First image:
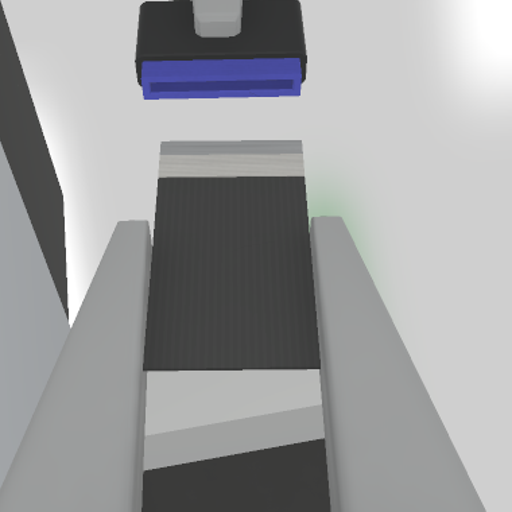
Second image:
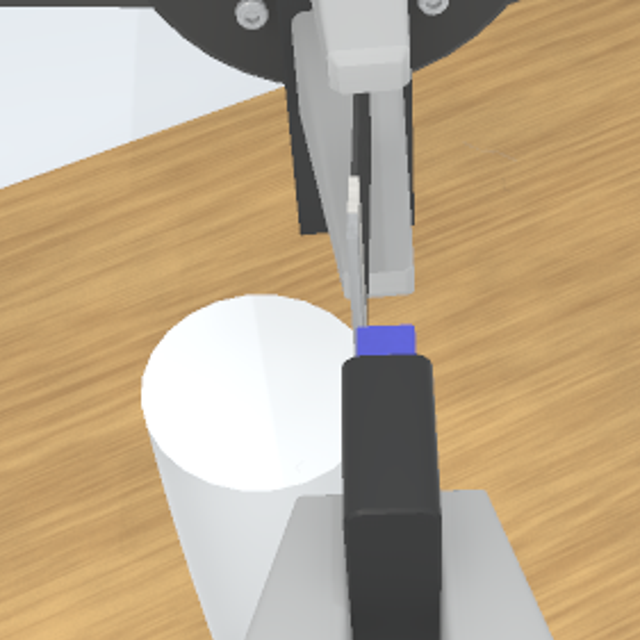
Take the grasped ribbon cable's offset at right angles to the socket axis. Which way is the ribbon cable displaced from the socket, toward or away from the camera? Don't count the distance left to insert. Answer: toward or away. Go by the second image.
toward
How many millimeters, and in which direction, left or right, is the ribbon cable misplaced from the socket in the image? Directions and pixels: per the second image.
3 mm, left
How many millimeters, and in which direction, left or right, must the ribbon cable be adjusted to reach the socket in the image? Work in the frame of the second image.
3 mm, right
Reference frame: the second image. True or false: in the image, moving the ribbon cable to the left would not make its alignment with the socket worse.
False
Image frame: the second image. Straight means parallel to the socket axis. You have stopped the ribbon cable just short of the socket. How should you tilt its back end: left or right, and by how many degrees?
Left, 2°
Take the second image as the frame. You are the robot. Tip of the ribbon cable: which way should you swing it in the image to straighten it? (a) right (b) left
a
